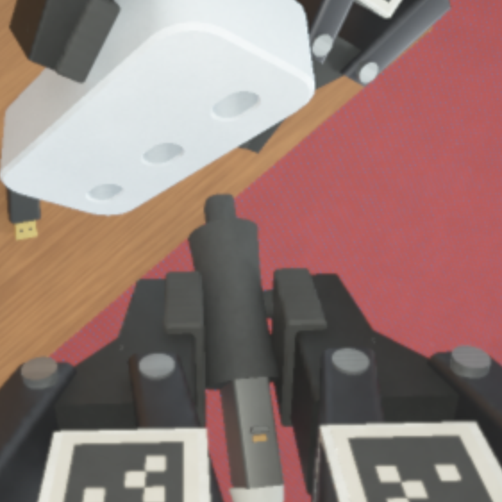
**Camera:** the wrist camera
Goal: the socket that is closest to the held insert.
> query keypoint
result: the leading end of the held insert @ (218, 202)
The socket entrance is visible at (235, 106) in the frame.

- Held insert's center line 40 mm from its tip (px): (249, 437)
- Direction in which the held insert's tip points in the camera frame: [-0.10, -0.94, 0.33]
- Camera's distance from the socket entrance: 12.3 cm
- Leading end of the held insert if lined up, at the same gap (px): (241, 192)
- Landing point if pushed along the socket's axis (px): (213, 117)

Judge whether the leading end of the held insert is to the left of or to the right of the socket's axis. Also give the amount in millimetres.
Left, 4.2 mm

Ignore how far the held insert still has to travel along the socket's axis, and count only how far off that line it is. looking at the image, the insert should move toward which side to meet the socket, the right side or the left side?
the right side

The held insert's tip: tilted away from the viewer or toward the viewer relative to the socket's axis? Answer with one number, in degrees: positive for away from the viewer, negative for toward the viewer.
-4

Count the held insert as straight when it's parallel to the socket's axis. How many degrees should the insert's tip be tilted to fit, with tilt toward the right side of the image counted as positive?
4°

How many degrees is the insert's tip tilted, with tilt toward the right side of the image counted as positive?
-4°

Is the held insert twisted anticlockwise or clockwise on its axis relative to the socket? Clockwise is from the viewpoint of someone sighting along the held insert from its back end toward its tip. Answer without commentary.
Anticlockwise

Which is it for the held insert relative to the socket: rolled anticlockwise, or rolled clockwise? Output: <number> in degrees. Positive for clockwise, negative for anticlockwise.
-34

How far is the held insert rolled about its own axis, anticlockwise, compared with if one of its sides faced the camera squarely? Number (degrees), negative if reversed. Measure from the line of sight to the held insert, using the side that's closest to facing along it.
-11

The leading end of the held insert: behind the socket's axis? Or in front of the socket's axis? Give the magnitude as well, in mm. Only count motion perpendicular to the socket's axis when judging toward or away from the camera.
Behind, 3.0 mm

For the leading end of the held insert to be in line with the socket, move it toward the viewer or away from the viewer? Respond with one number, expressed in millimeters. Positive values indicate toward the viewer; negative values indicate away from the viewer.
3.0
